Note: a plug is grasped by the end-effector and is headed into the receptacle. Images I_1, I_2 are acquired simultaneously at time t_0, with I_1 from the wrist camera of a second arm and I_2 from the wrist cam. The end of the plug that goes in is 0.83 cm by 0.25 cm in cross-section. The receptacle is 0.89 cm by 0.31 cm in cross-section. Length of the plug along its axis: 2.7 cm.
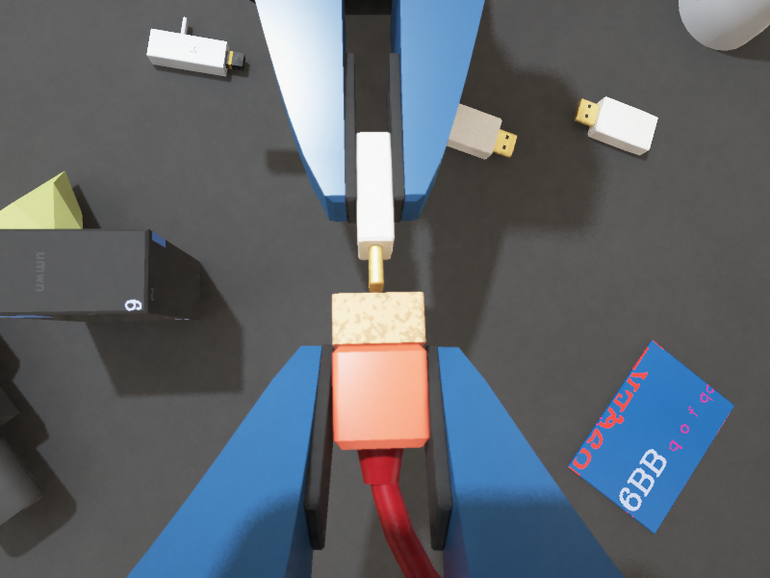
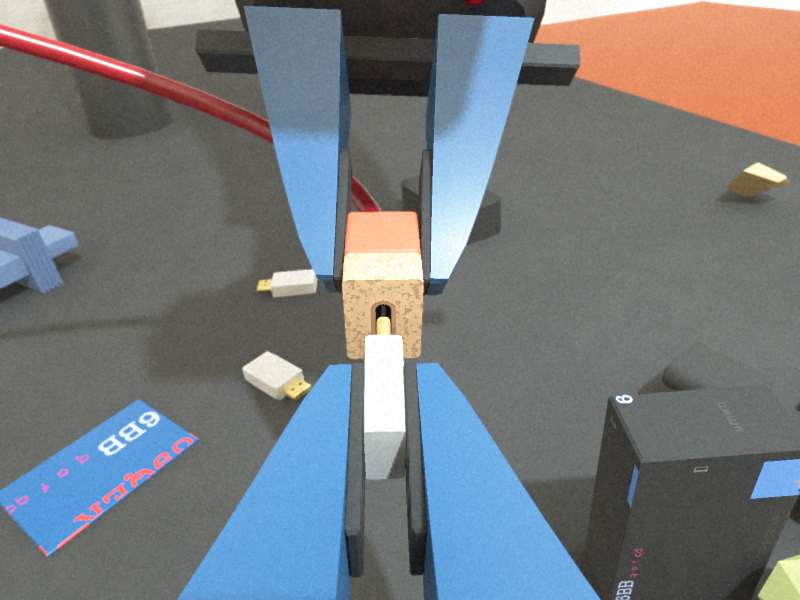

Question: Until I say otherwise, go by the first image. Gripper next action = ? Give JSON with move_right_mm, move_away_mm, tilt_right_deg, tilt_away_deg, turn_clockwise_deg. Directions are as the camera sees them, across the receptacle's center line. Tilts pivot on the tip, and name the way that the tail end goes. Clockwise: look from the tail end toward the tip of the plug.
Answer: {"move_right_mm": 0.0, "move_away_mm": 0.0, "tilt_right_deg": 0, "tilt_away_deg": 0, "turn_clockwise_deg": 0}
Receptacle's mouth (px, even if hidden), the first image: (376, 304)
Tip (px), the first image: (376, 288)
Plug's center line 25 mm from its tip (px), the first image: (373, 159)
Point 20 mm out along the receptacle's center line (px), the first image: (374, 198)
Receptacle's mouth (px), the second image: (383, 321)
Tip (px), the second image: (383, 332)
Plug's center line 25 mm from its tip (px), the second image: (385, 444)
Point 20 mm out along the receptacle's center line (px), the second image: (384, 403)
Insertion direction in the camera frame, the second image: [-0.03, -0.65, 0.76]
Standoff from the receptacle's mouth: 3.0 mm
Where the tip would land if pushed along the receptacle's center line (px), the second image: (383, 321)
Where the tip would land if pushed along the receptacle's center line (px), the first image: (376, 304)
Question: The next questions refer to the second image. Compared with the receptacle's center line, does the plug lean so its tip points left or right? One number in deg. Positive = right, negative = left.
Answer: 0
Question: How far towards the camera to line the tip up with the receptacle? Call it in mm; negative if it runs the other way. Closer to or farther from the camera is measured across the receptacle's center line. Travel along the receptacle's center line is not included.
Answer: 0.0
